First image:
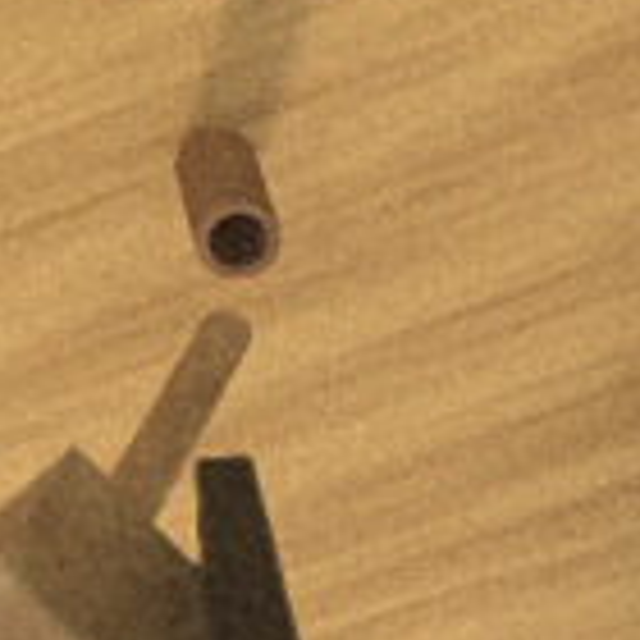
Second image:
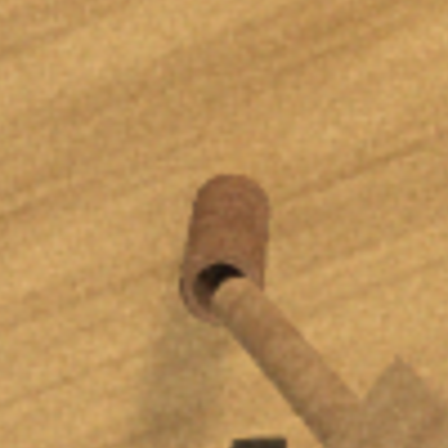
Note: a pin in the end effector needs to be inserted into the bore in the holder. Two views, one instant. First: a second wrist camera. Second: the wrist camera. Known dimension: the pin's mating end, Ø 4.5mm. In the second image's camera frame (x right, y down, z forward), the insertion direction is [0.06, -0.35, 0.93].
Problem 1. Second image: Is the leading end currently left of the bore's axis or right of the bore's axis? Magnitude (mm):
1.6 mm right

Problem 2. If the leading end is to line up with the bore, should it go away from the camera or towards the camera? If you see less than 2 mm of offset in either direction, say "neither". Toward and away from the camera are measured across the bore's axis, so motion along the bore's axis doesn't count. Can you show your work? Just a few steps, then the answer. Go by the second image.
The second image: leading end at (237, 301), bore at (221, 288)
The first image: leading end at (226, 332), bore at (238, 240)
Let g be the gap along the axis, d the offset away from the second image's camera, and s the offset to the right in the second image
s ≈ 1.6 mm
In the second image it looks 0.9 mm out along the axis: 0.41 g + 0.91 d - 0.01 s = 0.9
In the first image it looks 7.2 mm out along the axis: 0.39 g - 0.84 d - 0.39 s = 7.2
Solving: g = 11.3 mm, d = -4.1 mm
Answer: away

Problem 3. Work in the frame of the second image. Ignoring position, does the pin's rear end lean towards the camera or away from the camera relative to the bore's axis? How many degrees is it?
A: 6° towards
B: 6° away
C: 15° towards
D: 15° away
A

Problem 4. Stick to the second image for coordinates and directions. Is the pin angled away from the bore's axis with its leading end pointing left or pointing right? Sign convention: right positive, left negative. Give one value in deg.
-19
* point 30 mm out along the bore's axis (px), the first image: (280, 383)
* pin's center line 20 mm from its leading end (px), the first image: (164, 440)
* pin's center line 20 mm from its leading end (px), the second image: (308, 384)
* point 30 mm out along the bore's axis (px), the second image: (201, 436)
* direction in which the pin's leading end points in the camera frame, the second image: [-0.27, -0.28, 0.92]
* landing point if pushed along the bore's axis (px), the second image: (243, 250)
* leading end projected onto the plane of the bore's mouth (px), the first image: (212, 280)
